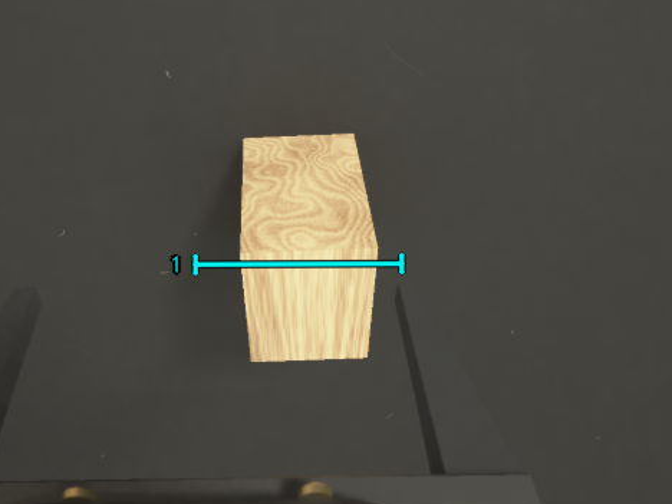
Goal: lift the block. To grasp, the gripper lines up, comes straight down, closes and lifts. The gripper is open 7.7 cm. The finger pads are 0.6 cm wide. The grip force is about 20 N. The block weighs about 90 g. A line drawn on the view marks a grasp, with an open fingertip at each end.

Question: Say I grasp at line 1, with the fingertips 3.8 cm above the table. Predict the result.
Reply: It's held firmly, and lifts cleanly.
